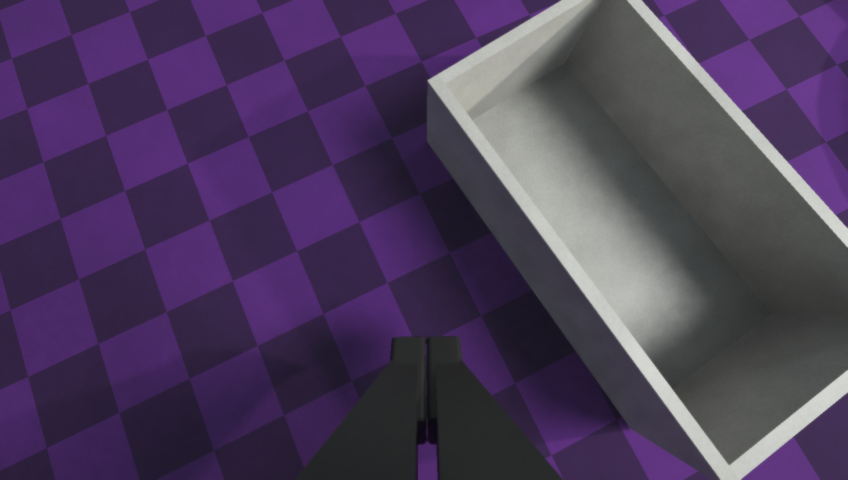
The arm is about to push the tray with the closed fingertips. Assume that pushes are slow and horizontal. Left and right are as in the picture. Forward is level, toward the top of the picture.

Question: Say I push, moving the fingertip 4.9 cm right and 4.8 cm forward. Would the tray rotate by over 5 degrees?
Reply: Yes

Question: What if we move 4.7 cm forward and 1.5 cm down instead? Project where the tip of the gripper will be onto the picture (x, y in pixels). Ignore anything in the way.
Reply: (425, 214)

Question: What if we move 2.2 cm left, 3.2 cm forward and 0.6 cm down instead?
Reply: (362, 251)
